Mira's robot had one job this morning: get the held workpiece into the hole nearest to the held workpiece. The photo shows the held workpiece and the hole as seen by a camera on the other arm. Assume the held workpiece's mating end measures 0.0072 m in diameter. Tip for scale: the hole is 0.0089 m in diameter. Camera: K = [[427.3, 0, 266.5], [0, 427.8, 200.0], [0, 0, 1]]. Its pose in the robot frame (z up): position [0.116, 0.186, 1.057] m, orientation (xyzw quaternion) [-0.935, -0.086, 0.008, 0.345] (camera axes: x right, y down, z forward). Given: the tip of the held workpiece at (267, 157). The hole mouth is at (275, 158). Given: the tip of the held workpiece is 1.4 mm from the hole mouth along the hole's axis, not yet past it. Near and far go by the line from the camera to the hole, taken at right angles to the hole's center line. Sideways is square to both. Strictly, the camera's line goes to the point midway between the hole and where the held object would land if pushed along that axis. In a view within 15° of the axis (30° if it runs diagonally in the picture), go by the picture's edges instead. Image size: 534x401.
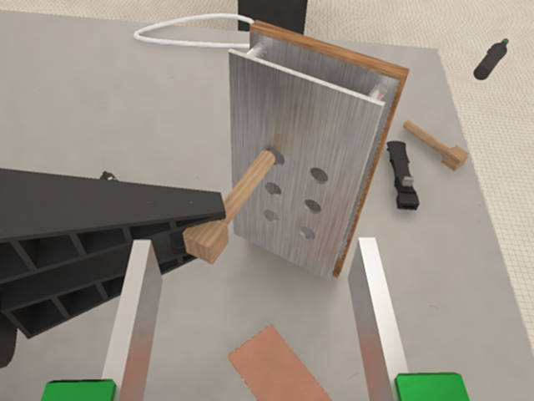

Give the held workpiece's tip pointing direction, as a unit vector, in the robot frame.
[0.31, 0.95, 0.02]
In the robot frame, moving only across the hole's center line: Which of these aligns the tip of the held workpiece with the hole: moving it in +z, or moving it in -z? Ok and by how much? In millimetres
0.2 mm -z
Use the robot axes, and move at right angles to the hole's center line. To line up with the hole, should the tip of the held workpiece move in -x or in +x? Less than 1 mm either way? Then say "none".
+x
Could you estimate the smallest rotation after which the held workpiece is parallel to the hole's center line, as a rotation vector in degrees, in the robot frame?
[-1, 0, -1]
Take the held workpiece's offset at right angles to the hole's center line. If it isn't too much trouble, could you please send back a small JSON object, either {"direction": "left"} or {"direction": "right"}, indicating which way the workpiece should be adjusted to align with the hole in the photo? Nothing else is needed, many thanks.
{"direction": "right"}
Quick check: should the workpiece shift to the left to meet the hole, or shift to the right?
It should shift to the right.
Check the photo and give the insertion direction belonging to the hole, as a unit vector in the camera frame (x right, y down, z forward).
[0.49, -0.65, 0.58]
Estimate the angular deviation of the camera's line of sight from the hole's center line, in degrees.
49
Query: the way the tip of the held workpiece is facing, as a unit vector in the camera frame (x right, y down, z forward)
[0.47, -0.67, 0.57]
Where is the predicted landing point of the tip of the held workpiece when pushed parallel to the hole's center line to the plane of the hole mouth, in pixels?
(269, 155)
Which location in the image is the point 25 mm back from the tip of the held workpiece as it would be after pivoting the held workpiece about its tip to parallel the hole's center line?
(238, 193)
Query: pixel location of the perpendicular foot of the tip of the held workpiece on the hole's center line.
(274, 160)
